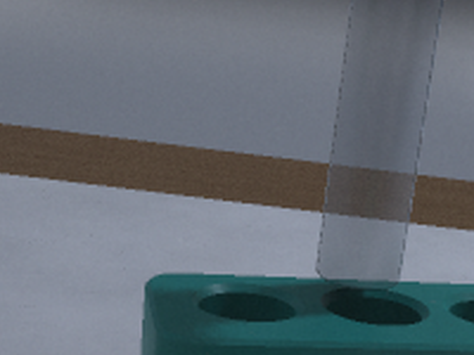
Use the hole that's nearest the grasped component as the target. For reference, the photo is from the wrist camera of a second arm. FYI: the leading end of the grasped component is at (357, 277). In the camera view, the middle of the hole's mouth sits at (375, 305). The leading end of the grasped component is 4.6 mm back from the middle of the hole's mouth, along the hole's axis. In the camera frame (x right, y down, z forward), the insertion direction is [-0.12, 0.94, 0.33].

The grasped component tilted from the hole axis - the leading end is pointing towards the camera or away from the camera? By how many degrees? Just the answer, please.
away, 1 deg
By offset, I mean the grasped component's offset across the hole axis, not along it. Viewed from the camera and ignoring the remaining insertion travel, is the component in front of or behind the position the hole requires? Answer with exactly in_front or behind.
behind
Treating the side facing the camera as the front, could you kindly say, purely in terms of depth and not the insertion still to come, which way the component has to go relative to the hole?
Toward the front
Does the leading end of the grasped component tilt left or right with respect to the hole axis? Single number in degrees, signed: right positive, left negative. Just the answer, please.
-1
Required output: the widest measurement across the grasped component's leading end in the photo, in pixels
76 px
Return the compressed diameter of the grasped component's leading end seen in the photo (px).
25 px
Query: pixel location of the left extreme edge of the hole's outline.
(327, 300)
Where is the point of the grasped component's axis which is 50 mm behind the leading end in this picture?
(387, 68)
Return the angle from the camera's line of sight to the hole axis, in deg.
71 deg
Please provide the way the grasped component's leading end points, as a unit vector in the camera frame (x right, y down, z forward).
[-0.14, 0.93, 0.35]
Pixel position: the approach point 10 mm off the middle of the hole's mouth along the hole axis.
(380, 265)
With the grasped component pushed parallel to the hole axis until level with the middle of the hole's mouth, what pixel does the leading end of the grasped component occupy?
(355, 295)
